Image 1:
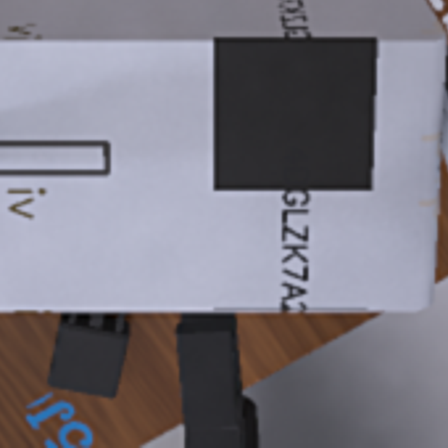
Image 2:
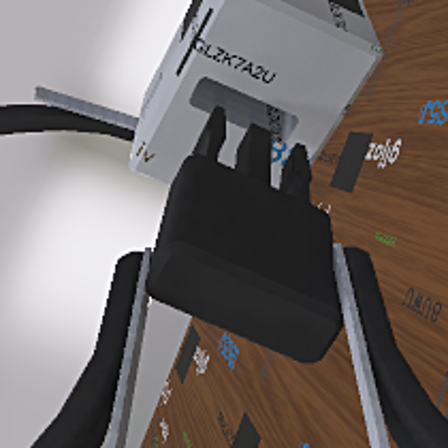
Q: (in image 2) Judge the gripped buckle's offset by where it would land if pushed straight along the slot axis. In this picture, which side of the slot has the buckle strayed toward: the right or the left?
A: It has strayed toward the right.

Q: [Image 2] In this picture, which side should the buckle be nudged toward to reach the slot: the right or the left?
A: It should be nudged toward the left.

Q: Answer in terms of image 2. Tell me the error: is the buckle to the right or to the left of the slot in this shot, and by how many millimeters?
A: To the right, 1.6 millimeters

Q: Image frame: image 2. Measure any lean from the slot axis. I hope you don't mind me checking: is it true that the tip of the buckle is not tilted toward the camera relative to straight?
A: Yes

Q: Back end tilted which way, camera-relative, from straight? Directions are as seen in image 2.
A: Toward the camera.

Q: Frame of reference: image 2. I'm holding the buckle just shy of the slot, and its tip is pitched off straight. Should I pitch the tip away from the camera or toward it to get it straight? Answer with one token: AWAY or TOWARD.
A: TOWARD

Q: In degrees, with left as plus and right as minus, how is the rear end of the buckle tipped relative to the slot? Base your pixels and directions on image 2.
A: +3°

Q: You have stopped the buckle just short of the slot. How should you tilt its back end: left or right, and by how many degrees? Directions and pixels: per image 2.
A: Right, 3°

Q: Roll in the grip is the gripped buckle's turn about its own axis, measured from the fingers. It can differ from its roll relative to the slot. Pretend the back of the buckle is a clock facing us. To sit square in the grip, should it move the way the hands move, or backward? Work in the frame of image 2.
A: It should move backward, 27°.

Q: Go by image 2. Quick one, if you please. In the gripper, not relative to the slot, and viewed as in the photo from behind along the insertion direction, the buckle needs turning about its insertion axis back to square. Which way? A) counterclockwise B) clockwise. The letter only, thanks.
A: A

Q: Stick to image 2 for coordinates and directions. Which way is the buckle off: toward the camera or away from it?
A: Away from the camera, 1.0 mm.

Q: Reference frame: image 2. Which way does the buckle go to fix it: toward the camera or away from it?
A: Toward the camera, 1.0 mm.
